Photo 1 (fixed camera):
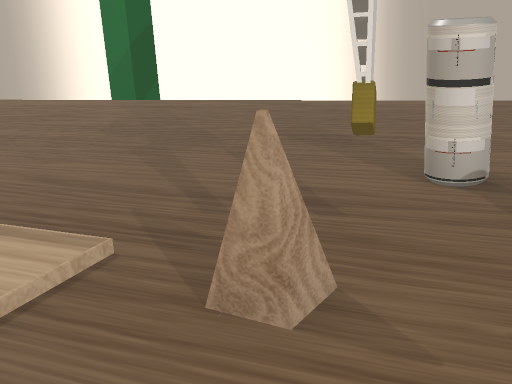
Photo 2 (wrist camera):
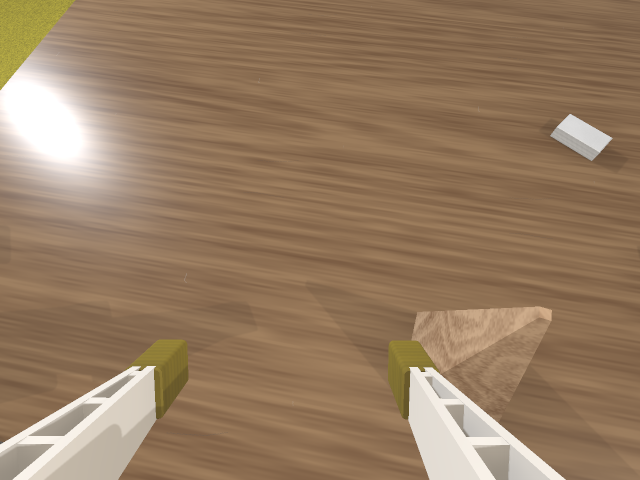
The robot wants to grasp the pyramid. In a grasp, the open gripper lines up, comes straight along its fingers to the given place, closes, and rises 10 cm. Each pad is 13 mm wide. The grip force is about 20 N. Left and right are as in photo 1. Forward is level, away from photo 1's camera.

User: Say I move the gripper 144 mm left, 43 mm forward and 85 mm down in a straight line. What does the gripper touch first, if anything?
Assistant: The pyramid
